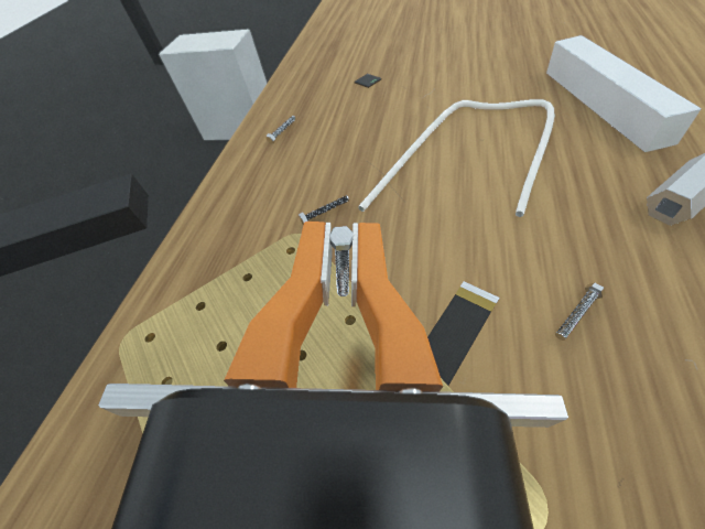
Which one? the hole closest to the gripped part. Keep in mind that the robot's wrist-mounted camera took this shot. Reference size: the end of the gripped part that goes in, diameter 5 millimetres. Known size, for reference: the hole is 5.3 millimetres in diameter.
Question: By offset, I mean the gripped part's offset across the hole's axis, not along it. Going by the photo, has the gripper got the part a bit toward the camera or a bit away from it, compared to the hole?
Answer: A bit toward the camera, 1.2 mm.
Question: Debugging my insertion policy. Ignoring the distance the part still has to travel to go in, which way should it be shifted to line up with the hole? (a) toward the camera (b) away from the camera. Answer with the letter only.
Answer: b
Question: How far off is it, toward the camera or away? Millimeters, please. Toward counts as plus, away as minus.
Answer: +1.2 mm
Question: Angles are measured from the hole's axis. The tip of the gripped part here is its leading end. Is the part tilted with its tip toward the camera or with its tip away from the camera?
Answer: It's tilted 4.8° with its tip away from the camera.
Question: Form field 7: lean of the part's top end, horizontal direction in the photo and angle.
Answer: Right, 7.5°
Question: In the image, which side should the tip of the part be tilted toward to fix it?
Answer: Right
